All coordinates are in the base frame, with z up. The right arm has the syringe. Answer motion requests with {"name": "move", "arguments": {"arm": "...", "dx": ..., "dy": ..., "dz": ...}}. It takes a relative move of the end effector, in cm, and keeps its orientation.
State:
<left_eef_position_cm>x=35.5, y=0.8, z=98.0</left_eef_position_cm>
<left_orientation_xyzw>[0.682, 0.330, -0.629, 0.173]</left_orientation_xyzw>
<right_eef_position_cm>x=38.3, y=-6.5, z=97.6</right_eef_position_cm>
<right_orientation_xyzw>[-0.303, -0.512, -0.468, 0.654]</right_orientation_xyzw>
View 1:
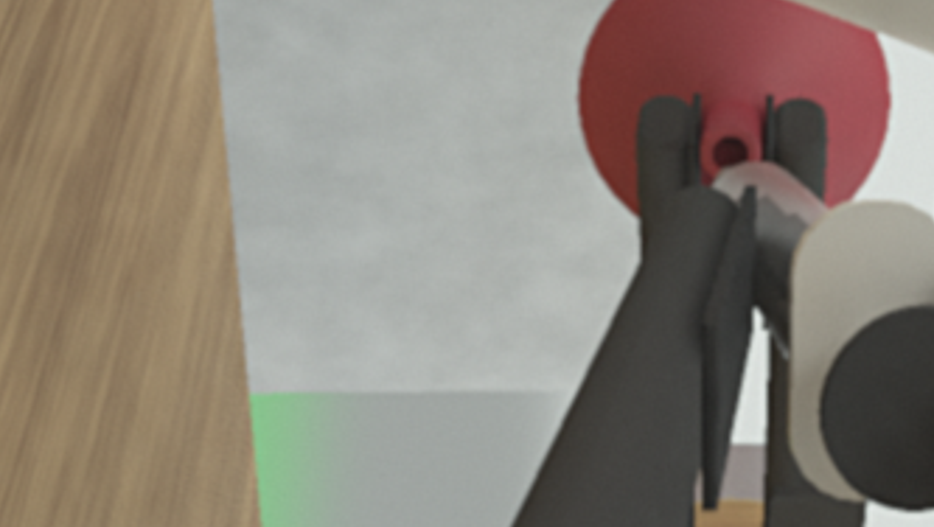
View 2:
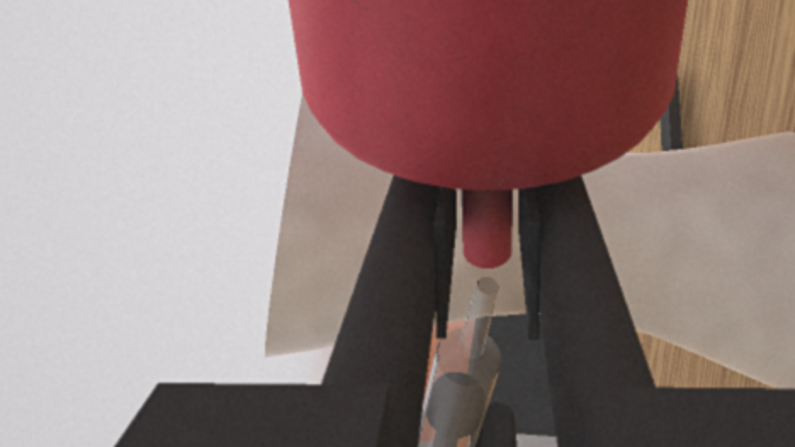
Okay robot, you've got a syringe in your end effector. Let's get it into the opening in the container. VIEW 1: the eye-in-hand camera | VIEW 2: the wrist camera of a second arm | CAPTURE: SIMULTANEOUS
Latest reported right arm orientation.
[-0.303, -0.512, -0.468, 0.654]

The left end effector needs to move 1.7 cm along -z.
{"name": "move", "arguments": {"arm": "left", "dx": 0.0, "dy": 0.0, "dz": -1.7}}
